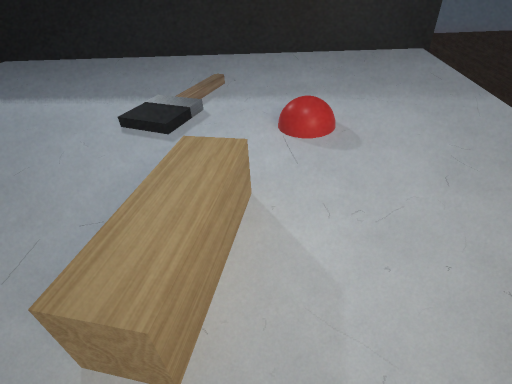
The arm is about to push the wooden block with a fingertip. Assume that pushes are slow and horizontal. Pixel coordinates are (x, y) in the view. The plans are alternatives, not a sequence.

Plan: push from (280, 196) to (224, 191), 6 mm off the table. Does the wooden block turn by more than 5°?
Yes.

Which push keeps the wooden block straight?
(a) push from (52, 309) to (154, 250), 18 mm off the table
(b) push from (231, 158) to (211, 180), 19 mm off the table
(b)

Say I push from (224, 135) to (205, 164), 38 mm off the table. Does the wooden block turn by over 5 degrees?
No
